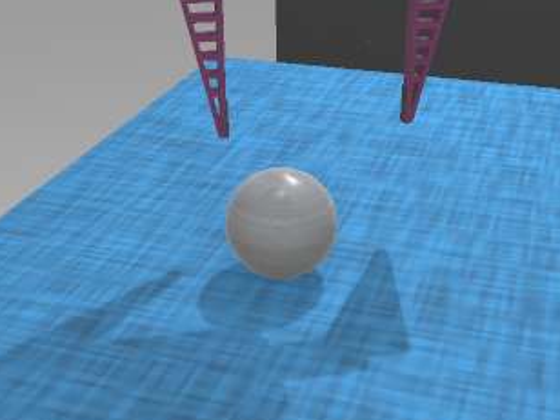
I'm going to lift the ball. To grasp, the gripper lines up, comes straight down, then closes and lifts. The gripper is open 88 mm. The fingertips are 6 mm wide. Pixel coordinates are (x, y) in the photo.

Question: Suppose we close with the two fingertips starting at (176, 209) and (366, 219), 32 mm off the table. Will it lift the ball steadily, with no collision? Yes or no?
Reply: Yes
